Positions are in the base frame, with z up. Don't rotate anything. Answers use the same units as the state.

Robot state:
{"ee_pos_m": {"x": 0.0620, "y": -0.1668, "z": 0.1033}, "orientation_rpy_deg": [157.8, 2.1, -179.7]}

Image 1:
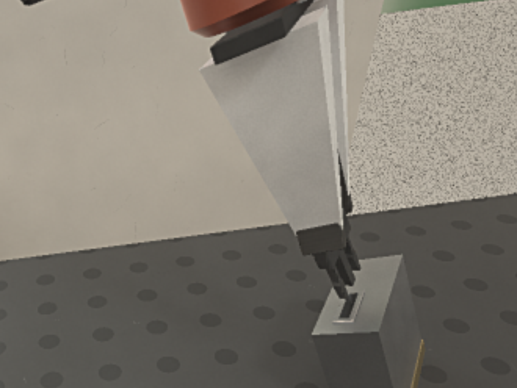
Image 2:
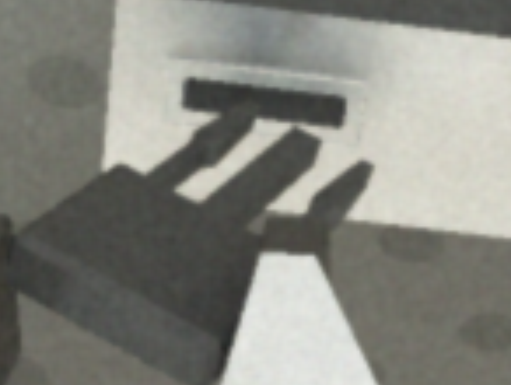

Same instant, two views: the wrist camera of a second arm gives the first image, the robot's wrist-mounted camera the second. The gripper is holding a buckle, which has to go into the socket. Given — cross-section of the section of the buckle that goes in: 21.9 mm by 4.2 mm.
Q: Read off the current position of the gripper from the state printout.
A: {"x": 0.0620, "y": -0.1668, "z": 0.1033}

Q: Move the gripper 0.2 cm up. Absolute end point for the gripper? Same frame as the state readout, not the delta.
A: {"x": 0.0620, "y": -0.1668, "z": 0.1053}
